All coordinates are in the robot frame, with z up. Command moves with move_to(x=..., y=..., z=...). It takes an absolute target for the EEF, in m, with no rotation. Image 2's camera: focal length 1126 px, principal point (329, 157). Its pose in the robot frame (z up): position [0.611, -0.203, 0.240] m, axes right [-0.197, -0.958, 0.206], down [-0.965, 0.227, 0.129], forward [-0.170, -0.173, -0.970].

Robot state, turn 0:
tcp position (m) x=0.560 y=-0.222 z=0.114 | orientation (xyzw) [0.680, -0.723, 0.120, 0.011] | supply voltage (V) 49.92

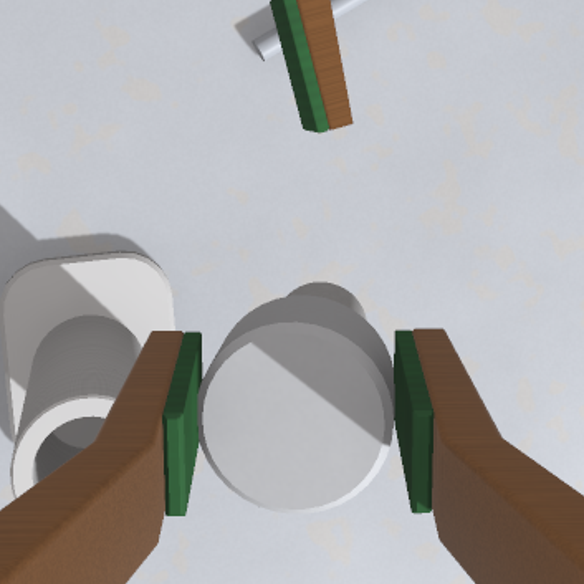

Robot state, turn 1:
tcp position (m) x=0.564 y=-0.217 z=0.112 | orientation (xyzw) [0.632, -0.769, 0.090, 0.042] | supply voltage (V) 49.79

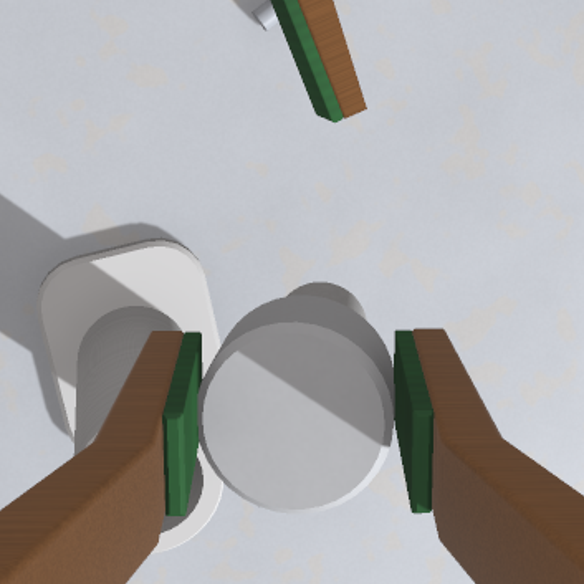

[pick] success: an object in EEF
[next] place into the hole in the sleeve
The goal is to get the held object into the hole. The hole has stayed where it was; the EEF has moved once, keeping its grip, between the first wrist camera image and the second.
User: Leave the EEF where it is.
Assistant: move_to(x=0.564, y=-0.217, z=0.112)

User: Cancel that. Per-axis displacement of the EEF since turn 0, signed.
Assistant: x=0.004 y=0.005 z=-0.002

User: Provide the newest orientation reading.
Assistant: [0.632, -0.769, 0.090, 0.042]
